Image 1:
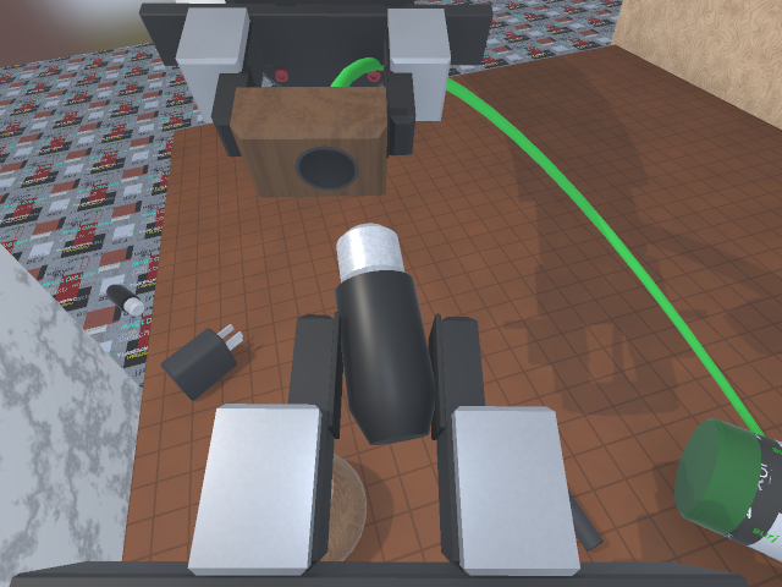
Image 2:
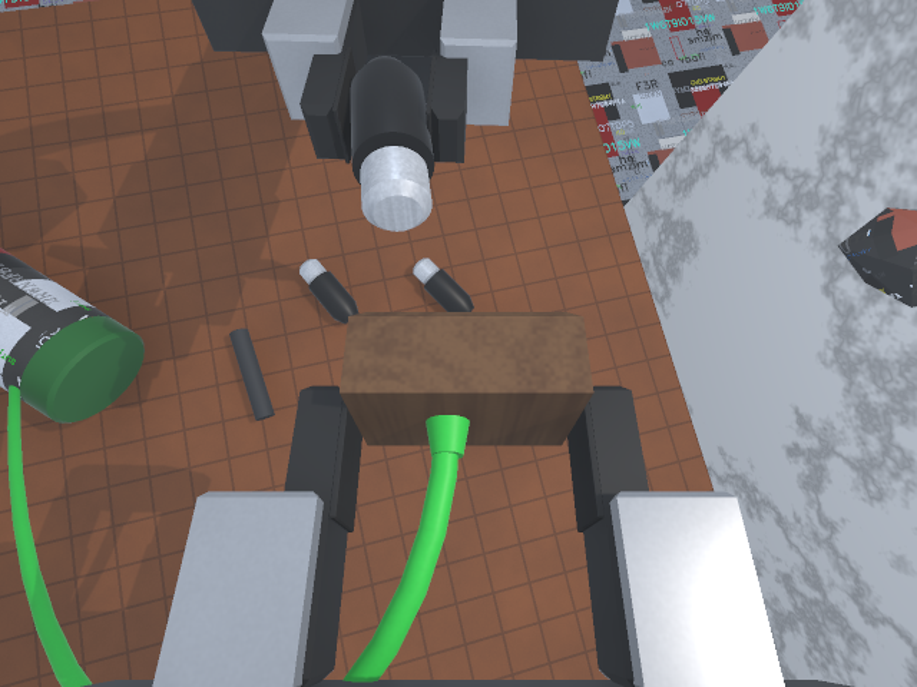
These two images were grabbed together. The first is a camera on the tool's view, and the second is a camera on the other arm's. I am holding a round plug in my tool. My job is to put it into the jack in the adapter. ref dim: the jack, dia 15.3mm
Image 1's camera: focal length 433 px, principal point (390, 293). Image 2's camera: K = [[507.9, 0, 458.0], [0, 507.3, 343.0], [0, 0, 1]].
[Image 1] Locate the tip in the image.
(366, 235)
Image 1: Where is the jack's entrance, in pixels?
(327, 169)
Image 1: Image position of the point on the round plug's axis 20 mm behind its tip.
(378, 313)
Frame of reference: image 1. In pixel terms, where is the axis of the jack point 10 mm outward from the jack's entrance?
(326, 199)
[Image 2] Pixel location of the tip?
(397, 214)
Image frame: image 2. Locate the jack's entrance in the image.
(448, 342)
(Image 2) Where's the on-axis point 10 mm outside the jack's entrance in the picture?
(449, 299)
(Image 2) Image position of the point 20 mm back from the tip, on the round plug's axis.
(392, 149)
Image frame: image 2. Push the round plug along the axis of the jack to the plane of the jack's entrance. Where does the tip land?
(389, 324)
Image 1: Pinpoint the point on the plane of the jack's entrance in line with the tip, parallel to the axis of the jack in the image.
(364, 151)
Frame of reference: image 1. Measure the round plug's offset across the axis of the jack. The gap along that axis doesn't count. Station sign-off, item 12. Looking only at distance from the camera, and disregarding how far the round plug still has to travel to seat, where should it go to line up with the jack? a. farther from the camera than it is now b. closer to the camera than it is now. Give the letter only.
a
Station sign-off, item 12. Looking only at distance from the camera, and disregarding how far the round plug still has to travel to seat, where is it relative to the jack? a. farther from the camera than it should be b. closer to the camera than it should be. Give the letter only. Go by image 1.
b
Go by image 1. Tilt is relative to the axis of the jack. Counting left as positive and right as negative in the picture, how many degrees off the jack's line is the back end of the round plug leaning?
-7°
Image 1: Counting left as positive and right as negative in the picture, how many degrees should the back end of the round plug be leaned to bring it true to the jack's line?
7°
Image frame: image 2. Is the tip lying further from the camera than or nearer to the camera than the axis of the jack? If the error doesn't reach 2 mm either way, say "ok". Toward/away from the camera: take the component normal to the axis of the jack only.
Nearer
